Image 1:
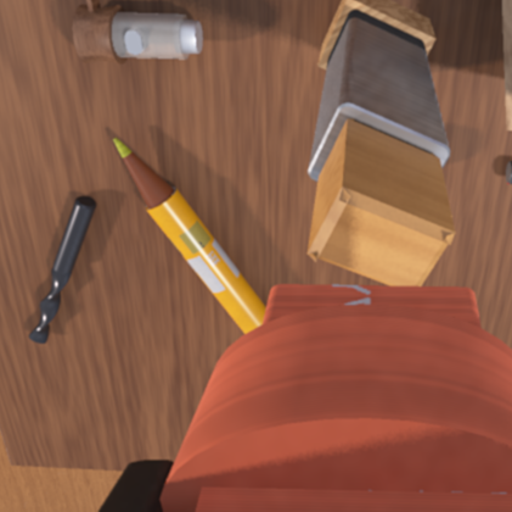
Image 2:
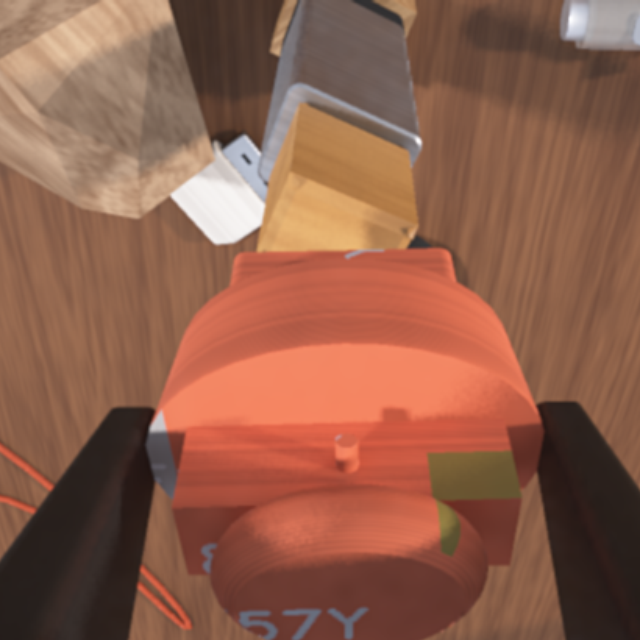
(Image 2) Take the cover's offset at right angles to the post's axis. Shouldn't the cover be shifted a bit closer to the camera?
No
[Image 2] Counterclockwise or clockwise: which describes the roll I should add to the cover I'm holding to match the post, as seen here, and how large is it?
Clockwise, 25°.
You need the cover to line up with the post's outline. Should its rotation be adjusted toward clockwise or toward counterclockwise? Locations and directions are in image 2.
It should be adjusted toward clockwise.
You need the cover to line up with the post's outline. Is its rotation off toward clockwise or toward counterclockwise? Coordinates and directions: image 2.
It's off toward counterclockwise.
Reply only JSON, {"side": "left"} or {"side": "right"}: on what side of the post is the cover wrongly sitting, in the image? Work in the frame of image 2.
{"side": "right"}
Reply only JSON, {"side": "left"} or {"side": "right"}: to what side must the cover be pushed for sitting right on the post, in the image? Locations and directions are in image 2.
{"side": "left"}
